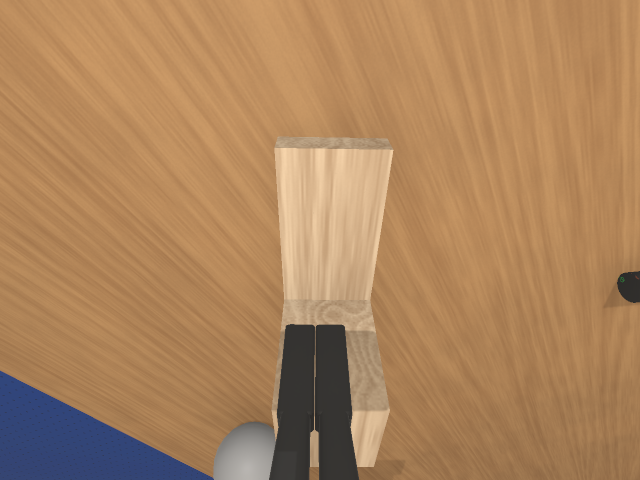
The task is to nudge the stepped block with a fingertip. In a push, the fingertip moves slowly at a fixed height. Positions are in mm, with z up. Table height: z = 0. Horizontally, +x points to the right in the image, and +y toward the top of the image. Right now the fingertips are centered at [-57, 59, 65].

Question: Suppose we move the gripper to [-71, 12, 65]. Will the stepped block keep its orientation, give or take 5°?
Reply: No

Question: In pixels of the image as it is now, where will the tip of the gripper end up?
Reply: [281, 409]

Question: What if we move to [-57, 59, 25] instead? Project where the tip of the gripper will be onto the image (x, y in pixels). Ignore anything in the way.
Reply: [315, 255]

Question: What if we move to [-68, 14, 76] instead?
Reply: [287, 437]

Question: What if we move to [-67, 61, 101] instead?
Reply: [270, 460]
